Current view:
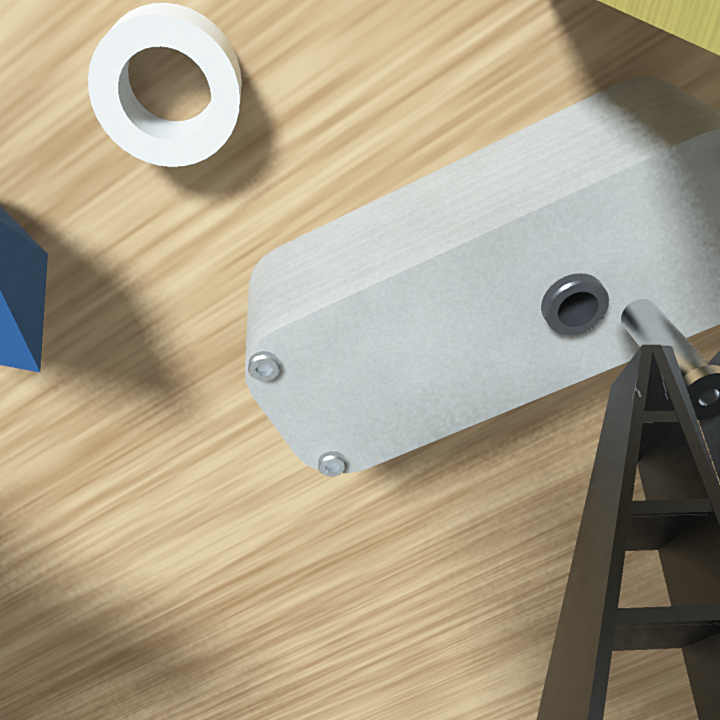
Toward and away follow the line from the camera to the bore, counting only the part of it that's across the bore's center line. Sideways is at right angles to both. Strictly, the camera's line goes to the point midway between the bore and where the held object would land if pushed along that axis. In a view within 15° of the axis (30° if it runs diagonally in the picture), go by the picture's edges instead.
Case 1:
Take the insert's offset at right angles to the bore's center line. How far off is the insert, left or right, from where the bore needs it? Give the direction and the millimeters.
7.6 mm right
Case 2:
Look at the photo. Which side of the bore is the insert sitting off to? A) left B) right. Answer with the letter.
B
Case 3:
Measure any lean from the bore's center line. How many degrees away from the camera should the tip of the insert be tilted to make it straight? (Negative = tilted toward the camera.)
-2°
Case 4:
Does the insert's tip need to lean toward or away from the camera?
It needs to lean toward the camera.
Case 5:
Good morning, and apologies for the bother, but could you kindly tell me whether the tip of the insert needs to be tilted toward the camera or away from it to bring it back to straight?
Toward
